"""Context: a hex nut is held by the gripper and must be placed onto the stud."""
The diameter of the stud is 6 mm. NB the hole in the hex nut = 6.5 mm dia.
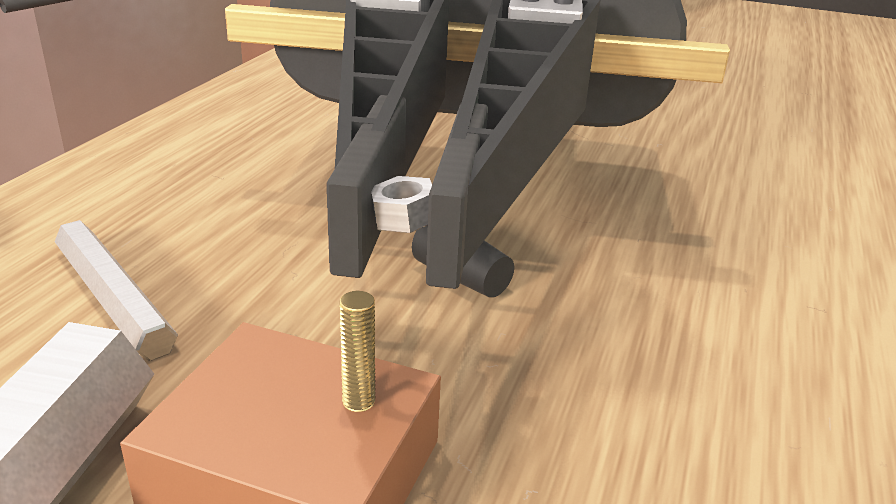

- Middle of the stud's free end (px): [357, 299]
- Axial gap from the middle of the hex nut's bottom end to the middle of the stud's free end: 13.7 mm
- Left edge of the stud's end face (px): [339, 299]
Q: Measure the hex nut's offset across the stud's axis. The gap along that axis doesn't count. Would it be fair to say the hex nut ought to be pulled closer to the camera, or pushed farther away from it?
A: pulled
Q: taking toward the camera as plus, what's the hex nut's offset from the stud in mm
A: -3.0 mm
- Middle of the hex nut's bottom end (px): [405, 218]
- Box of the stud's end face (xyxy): [339, 290, 374, 309]
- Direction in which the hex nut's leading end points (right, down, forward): [0.09, 0.87, 0.49]
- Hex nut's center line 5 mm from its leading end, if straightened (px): [406, 190]
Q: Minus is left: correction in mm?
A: -7.8 mm
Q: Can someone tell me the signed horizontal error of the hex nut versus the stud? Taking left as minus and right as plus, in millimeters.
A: +7.8 mm
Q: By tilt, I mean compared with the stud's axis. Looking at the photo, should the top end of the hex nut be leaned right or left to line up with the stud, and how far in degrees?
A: Right, 8°
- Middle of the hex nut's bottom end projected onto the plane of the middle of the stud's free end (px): [404, 289]
